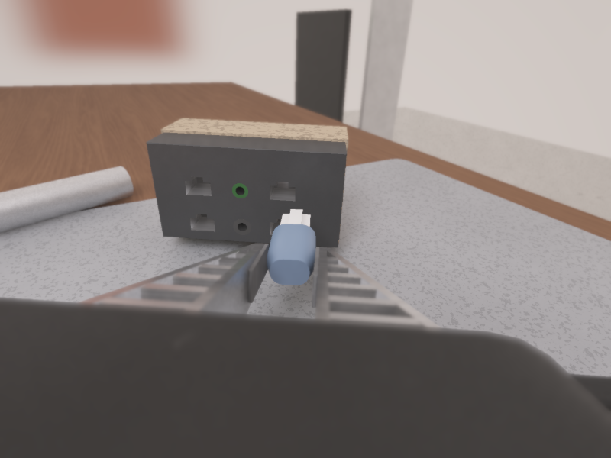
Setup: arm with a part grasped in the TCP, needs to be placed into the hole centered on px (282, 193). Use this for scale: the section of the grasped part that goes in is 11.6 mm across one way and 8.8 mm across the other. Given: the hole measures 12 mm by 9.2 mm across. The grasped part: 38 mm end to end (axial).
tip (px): (296, 220)
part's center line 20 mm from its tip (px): (293, 244)
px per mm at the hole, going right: 2.2
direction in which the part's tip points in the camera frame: [0.02, -0.46, 0.89]
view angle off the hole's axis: 24.1 deg
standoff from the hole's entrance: 18.2 mm
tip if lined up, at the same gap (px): (276, 210)
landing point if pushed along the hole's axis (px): (299, 203)
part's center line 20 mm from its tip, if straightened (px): (291, 245)

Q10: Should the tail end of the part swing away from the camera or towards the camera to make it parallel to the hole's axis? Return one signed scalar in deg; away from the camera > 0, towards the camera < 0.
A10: 1.4

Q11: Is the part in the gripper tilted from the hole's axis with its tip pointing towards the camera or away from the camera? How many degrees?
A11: 1.4 deg away

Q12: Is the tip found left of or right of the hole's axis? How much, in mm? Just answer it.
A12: 9.1 mm right

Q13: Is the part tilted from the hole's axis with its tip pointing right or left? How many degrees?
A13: 1.6 deg left

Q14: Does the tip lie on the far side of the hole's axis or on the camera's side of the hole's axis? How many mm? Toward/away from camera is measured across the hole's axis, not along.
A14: 2.5 mm to the far side

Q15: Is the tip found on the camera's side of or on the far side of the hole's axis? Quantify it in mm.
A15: 2.5 mm to the far side
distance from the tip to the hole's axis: 9.4 mm
